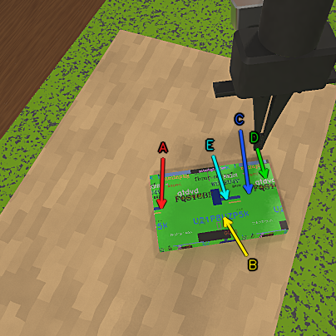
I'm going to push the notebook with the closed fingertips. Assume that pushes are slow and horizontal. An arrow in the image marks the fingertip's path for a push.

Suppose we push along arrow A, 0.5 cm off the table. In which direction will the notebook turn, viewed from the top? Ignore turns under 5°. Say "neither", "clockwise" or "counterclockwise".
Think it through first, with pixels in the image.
The push goes from (163, 158) to (161, 207).
In the image, it goes mostly down.
The center of mass is at (216, 203).
The push's line passes left of the center of mass.
Pushing down, left of the center of mass, turns it counterclockwise.
Answer: counterclockwise
